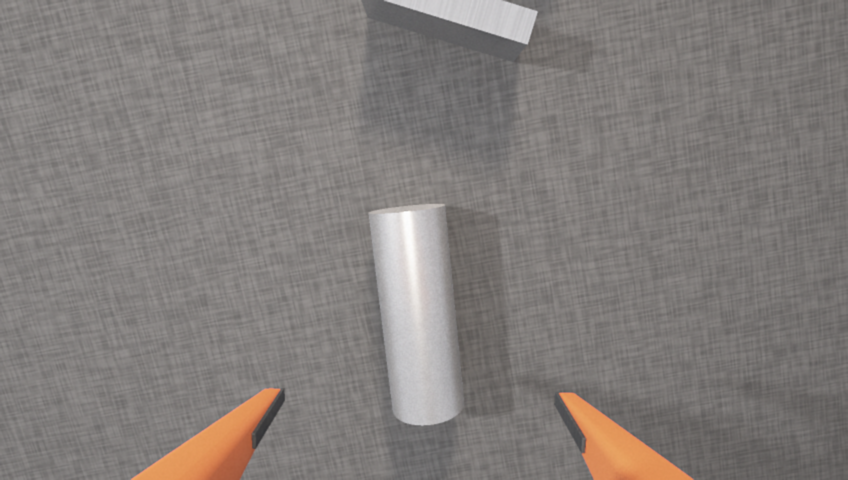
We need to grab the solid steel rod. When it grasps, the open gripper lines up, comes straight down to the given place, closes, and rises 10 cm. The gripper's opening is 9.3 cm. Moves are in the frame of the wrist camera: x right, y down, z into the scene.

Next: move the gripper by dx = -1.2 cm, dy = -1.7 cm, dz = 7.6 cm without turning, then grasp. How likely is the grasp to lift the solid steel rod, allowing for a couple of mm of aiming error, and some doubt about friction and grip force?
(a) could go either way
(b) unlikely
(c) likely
c

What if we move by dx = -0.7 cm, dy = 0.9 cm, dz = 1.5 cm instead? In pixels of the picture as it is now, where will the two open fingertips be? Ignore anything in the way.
(277, 405) and (523, 408)

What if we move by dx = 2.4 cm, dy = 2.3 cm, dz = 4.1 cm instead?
(368, 416) and (582, 419)

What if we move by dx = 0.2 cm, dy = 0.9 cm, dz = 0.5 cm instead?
(293, 414) and (554, 418)

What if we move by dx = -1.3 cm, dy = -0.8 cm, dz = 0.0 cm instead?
(245, 370) and (515, 374)

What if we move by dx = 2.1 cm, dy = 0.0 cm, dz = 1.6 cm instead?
(353, 379) and (597, 383)

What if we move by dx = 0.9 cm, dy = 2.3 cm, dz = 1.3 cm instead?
(319, 442) and (568, 446)

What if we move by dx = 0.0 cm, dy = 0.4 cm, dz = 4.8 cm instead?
(317, 366) and (523, 369)
